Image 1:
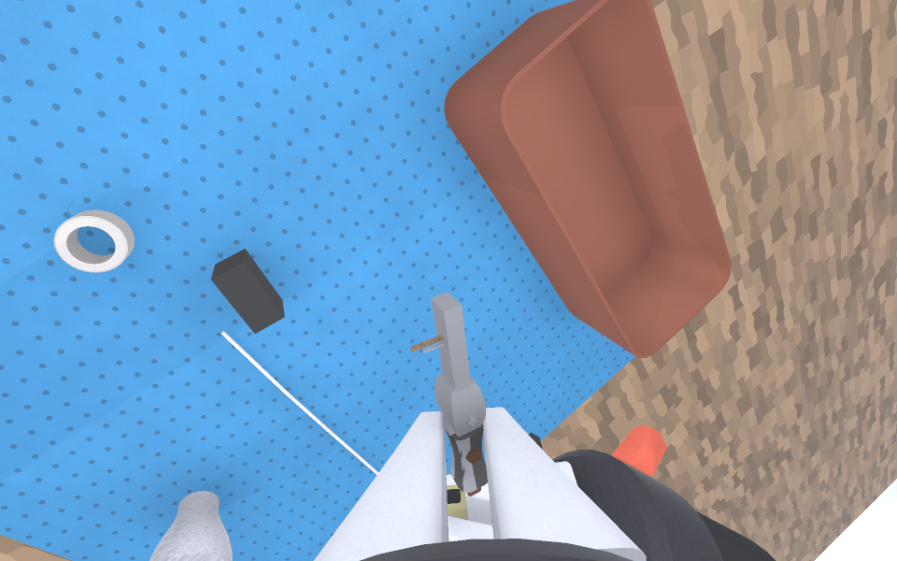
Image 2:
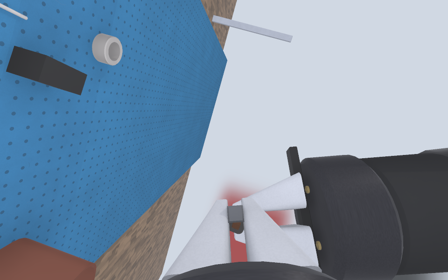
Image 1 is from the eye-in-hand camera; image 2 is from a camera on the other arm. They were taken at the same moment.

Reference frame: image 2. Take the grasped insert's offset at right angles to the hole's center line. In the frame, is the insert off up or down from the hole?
down

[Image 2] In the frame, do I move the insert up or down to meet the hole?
up

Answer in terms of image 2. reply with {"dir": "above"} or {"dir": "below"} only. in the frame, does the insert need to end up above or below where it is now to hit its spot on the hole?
{"dir": "above"}

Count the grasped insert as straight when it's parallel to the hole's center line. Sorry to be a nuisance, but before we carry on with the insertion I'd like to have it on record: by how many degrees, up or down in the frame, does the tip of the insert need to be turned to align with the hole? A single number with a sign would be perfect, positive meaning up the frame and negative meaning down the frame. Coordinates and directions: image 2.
+2°
